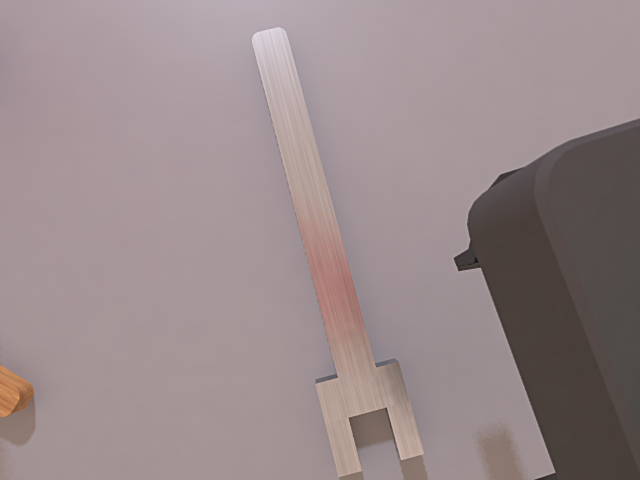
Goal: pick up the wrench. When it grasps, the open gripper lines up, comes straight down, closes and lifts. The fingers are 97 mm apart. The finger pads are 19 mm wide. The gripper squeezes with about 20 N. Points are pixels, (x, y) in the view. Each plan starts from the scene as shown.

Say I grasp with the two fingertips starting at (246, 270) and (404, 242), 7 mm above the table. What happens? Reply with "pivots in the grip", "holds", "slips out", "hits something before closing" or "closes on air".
holds

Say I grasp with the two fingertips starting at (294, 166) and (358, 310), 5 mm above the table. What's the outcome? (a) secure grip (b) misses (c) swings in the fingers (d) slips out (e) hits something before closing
e

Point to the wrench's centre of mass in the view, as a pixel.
(325, 254)

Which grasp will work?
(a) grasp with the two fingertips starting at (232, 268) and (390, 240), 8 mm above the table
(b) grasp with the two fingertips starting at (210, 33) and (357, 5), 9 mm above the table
(a)
